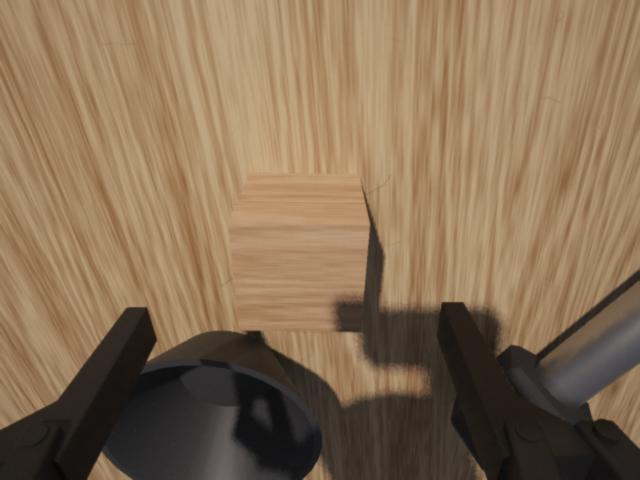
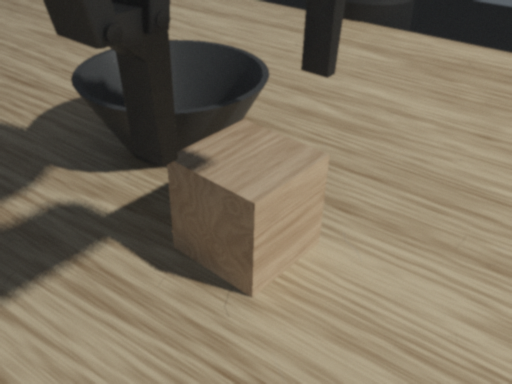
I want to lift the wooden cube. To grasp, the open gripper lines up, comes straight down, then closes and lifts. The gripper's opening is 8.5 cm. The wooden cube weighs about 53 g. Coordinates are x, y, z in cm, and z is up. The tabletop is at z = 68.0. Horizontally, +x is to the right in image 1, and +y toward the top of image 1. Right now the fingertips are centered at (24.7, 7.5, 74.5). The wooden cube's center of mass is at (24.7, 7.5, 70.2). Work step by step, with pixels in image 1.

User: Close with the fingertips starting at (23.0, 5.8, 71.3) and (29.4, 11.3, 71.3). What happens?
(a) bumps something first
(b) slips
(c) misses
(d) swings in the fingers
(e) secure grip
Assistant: Open fingertips: (257, 300) and (446, 162)
Their height above the table: 3.3 cm
Way in: a finger hits the wooden cube at (239, 310).
Answer: a
